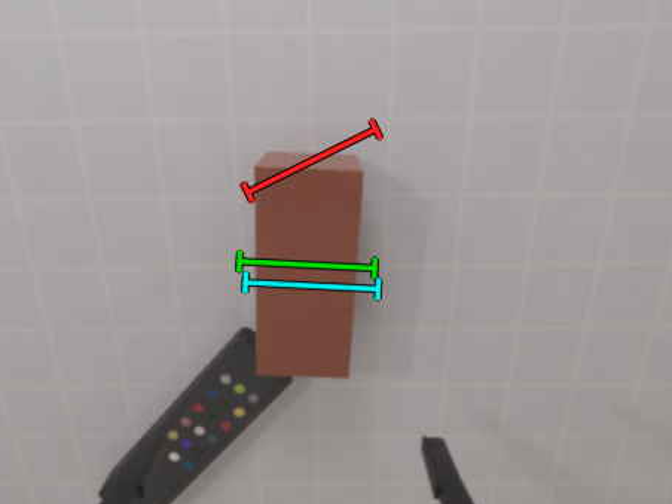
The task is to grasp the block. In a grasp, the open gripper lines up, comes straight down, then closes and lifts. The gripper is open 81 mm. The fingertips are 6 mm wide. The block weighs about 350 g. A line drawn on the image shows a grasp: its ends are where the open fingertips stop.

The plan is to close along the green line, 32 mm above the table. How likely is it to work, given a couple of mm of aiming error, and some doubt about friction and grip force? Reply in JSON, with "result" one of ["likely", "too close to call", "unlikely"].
{"result": "likely"}
